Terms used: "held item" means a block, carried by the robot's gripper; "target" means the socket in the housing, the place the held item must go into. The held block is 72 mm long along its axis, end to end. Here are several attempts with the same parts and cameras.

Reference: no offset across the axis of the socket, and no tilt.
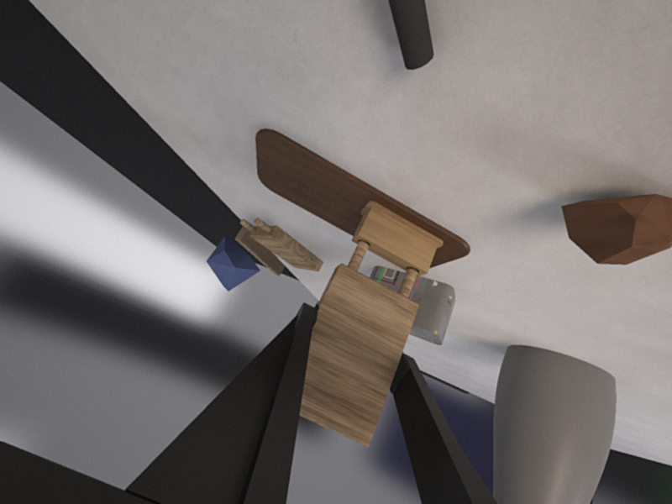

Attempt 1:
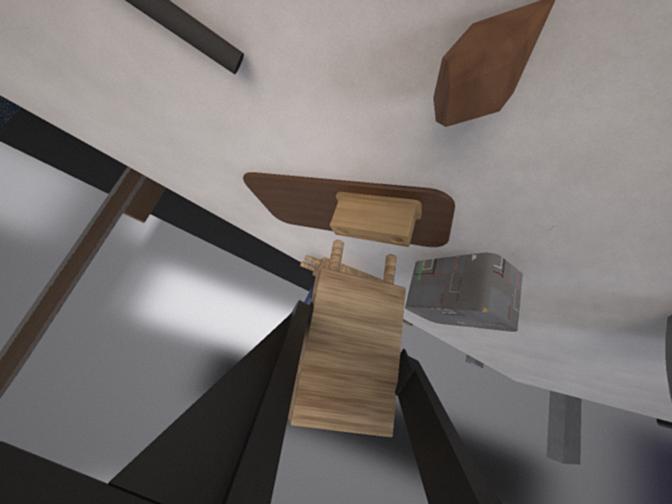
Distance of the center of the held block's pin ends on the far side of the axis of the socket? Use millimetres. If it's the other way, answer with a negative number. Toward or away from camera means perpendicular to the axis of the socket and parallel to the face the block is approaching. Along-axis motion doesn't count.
2
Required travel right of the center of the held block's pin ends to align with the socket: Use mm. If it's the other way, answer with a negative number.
-1
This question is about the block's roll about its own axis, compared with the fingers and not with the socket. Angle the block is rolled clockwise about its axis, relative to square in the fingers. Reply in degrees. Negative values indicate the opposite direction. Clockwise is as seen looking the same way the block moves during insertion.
0.9
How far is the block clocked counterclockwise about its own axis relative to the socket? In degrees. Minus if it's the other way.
-32.8
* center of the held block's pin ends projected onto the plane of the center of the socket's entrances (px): (369, 238)
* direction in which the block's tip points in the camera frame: [0.17, -0.93, 0.32]

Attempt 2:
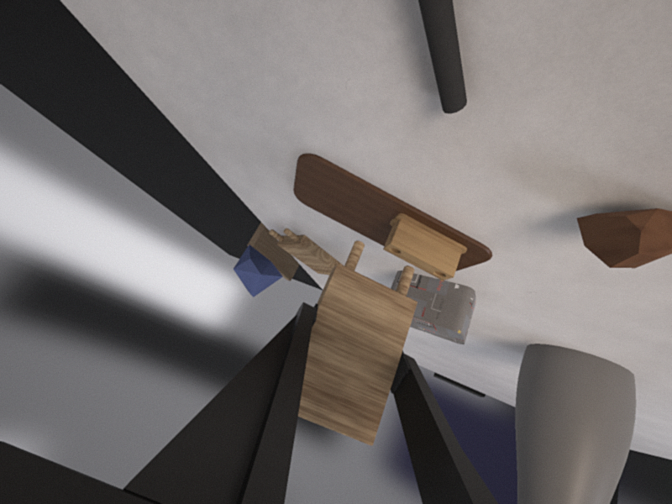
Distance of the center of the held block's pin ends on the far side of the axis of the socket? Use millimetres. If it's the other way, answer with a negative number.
-16
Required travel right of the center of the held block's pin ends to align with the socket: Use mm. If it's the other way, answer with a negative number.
15
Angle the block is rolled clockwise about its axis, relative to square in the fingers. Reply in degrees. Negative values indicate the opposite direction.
0.0
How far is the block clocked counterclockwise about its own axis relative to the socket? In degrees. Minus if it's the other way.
-2.2
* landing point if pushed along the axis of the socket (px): (391, 239)
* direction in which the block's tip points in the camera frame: [0.38, -0.87, 0.32]

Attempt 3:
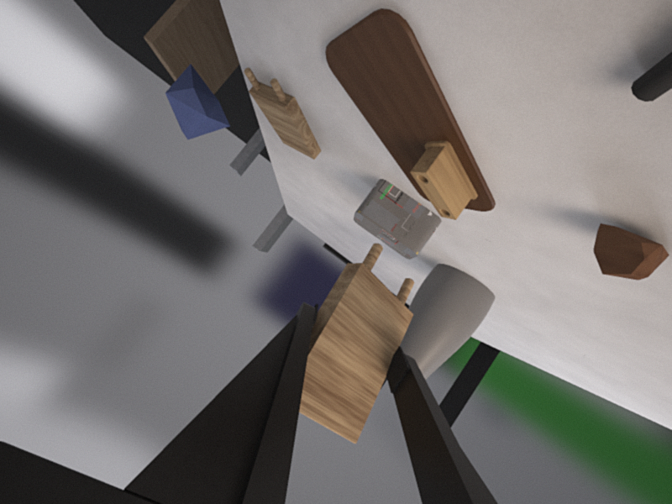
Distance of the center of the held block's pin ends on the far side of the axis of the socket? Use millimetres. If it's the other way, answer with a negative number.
-5
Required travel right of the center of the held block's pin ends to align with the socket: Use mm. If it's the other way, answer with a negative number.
-3
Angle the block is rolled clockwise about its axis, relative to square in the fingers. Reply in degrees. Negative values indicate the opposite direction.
22.9
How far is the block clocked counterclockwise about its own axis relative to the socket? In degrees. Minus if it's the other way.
9.1
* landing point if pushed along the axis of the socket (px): (442, 196)
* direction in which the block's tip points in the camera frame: [0.49, -0.77, 0.40]

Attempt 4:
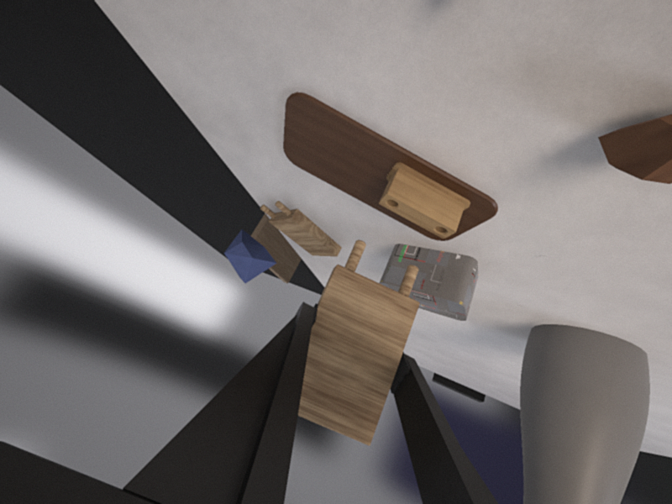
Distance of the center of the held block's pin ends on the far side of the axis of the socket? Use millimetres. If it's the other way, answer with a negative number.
2
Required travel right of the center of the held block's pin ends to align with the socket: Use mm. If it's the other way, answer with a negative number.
6
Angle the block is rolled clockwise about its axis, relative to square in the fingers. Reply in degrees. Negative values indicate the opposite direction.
-3.2
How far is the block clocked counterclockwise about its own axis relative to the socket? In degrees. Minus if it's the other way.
1.1
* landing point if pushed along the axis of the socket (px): (404, 214)
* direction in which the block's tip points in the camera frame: [0.40, -0.88, 0.24]

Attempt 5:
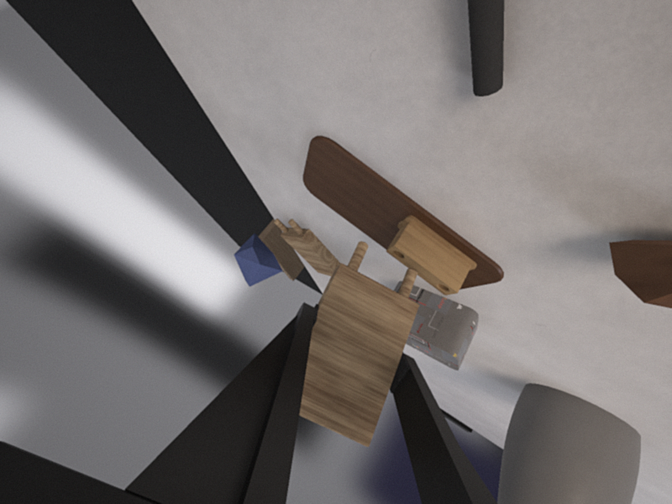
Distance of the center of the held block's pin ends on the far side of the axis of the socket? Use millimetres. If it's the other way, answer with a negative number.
-5
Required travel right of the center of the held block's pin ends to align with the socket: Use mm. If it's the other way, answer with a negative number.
16
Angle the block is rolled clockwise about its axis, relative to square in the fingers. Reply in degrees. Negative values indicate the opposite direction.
-0.5
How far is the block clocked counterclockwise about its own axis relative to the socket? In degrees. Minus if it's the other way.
-0.9
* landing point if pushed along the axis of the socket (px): (392, 250)
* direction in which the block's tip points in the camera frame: [0.42, -0.85, 0.32]

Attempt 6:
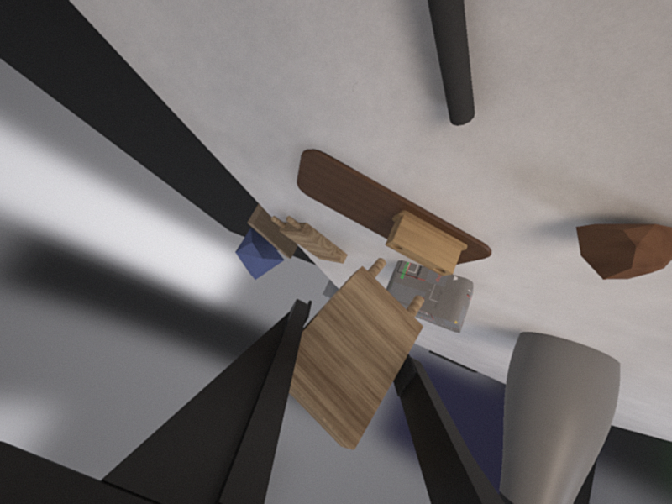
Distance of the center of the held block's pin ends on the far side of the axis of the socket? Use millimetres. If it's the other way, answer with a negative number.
-4
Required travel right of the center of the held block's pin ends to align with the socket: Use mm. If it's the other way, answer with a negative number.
4
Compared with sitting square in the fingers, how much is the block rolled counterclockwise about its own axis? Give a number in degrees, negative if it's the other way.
-3.4
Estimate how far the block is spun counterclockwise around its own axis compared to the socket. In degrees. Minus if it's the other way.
0.0
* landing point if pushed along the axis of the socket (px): (411, 254)
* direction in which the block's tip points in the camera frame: [0.58, -0.55, 0.59]

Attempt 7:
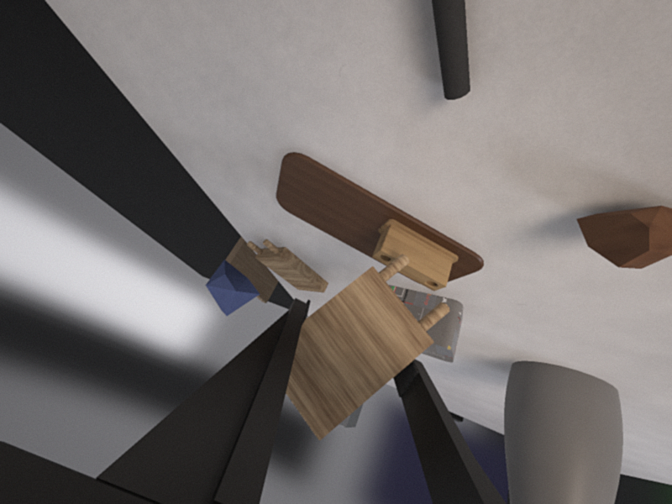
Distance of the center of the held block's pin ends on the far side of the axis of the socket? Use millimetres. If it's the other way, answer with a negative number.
-10
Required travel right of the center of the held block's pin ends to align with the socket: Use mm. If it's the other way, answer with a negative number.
-8
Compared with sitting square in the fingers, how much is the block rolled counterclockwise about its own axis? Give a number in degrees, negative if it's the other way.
10.7
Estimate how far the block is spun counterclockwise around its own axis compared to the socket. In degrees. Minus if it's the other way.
6.2
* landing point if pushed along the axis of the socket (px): (430, 267)
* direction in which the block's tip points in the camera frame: [0.79, -0.60, 0.12]
